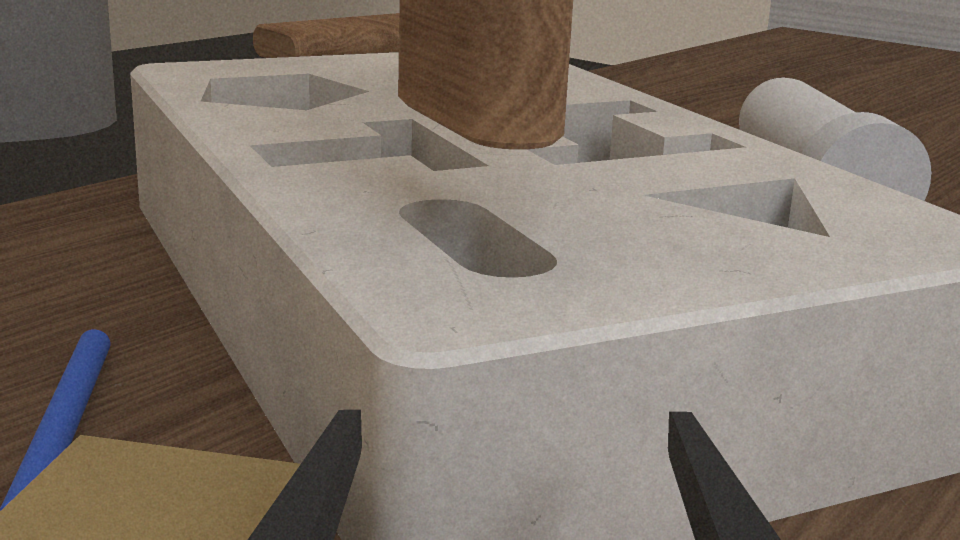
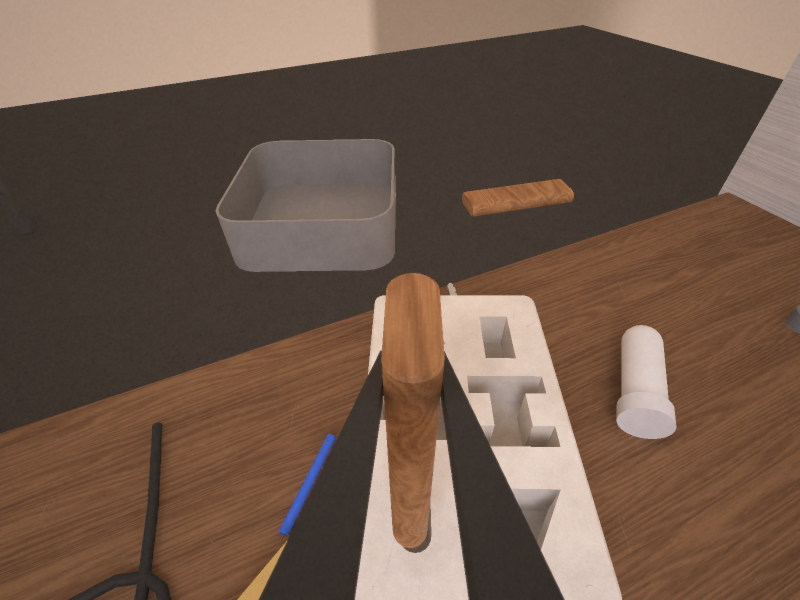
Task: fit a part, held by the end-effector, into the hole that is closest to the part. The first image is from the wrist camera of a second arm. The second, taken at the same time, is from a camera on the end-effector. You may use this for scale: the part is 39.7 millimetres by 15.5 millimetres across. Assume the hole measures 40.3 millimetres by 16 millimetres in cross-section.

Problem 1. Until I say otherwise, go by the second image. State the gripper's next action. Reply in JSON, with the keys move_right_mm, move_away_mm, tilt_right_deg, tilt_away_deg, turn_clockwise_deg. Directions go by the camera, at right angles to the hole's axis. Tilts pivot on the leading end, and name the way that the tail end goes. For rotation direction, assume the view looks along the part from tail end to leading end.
{"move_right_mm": 2.4, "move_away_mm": 4.2, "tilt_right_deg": 0, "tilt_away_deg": -1, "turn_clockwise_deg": 0}

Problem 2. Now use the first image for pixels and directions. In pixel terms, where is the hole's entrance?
x=473, y=234

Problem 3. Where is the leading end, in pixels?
x=476, y=120

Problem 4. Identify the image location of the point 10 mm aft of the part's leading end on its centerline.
x=478, y=56

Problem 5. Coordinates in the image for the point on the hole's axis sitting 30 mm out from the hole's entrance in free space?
x=480, y=54

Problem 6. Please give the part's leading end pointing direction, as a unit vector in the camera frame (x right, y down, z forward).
[-0.04, 0.94, 0.34]

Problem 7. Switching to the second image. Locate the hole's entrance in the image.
x=414, y=508

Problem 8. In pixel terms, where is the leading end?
x=410, y=501

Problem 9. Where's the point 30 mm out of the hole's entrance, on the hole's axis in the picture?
x=415, y=483

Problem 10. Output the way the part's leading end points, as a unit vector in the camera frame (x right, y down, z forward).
[0.01, 0.73, 0.69]

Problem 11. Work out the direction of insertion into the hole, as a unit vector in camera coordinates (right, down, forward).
[0.02, 0.72, 0.70]

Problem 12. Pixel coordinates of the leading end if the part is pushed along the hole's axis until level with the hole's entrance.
x=410, y=516

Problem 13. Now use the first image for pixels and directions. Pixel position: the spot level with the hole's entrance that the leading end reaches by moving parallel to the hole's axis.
x=471, y=244

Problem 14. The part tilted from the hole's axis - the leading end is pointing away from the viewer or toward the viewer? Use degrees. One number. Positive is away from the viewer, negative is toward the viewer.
-1

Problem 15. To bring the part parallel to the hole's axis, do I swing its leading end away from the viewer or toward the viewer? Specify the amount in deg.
1 deg away
